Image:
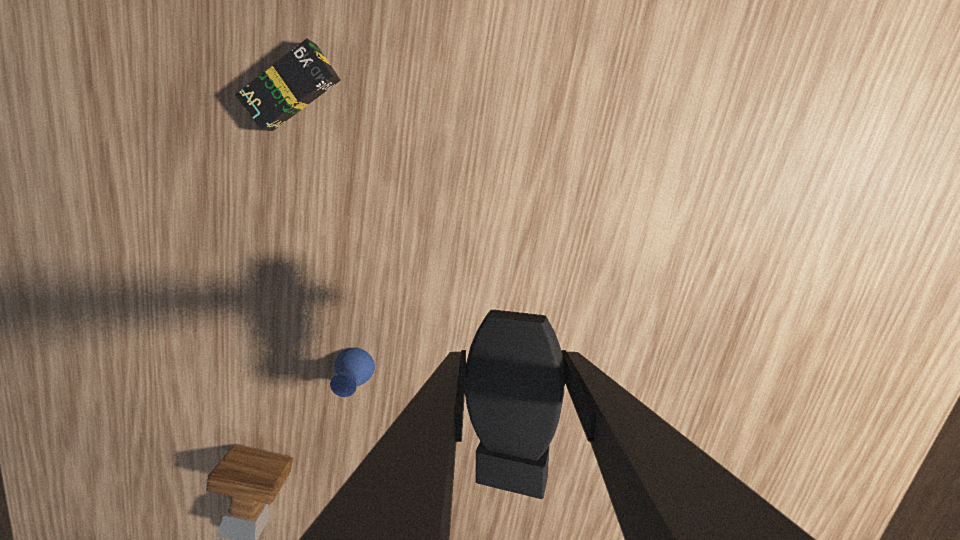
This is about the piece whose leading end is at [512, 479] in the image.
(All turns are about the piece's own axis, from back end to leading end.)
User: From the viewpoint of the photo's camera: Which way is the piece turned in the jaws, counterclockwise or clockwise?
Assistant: Clockwise
